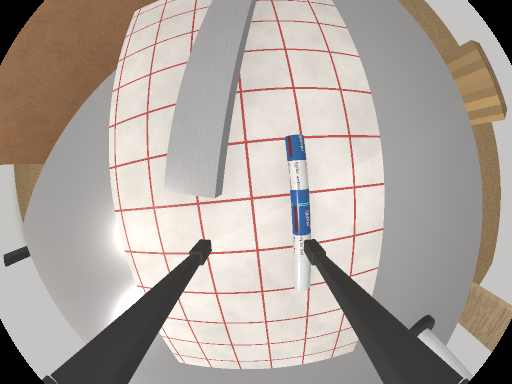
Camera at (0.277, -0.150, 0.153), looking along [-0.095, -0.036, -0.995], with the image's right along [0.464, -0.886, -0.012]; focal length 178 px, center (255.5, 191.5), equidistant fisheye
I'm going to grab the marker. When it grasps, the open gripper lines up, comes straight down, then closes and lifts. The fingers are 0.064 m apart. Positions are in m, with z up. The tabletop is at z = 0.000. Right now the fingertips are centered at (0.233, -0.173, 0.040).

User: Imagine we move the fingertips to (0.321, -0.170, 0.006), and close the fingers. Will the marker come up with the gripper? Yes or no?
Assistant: Yes

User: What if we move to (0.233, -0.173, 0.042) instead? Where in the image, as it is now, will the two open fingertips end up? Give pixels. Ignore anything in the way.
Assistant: (211, 246) and (304, 246)

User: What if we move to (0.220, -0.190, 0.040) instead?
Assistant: (225, 270) and (312, 268)

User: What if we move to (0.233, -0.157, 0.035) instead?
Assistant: (194, 232) and (282, 233)
